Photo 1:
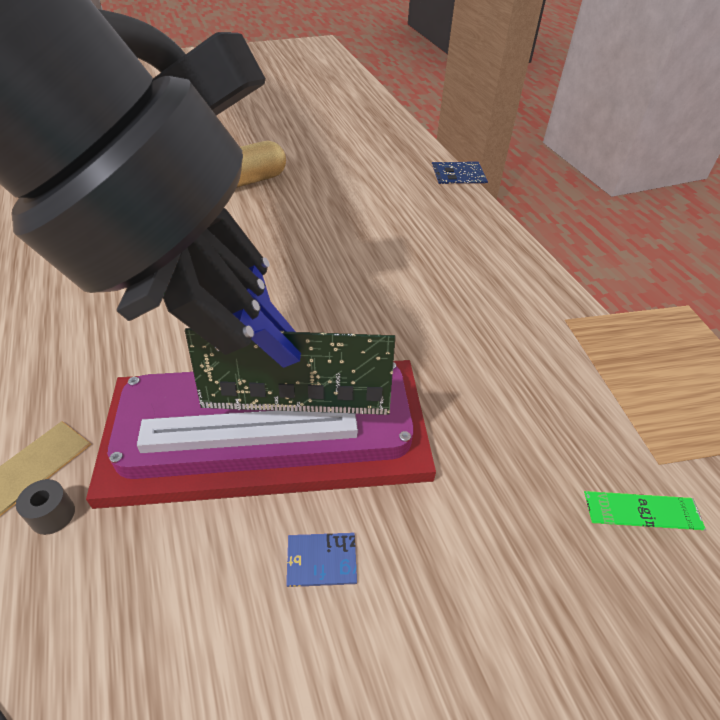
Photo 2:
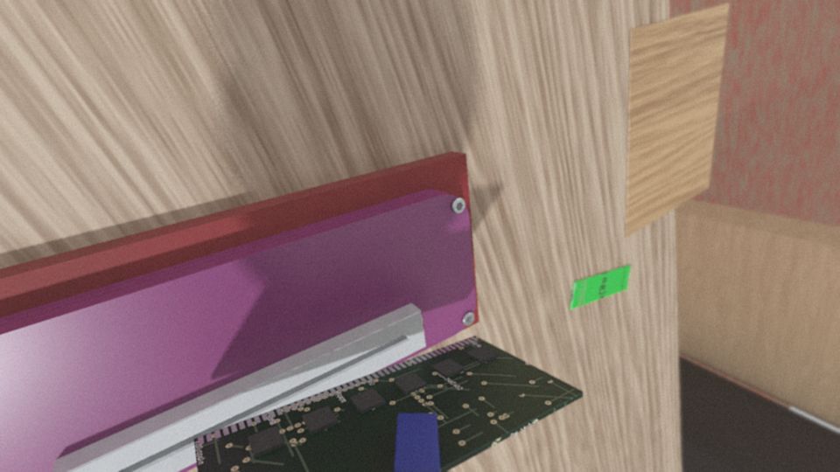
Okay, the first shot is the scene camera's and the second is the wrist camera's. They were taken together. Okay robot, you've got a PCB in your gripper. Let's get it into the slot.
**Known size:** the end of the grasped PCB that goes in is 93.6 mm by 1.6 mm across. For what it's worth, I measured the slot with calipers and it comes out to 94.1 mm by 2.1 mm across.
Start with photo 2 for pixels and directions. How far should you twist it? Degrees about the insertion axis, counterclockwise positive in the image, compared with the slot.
+8
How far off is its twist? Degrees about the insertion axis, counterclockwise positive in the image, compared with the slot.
-8
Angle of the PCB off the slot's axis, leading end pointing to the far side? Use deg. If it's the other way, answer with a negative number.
8
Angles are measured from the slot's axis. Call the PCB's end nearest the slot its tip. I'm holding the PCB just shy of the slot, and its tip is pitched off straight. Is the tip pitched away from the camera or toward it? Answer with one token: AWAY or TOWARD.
AWAY
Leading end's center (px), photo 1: [295, 410]
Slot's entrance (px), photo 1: [249, 424]
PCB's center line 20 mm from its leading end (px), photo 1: [293, 379]
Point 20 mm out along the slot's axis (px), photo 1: [244, 399]
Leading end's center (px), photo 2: [358, 380]
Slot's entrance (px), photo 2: [278, 399]
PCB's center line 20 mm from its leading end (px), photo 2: [387, 410]
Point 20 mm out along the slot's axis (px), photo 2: [297, 442]
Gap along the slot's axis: 8.7 mm
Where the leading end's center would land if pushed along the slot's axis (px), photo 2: [348, 365]
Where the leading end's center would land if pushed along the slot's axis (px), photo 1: [296, 421]
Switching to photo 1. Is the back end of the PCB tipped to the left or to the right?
right
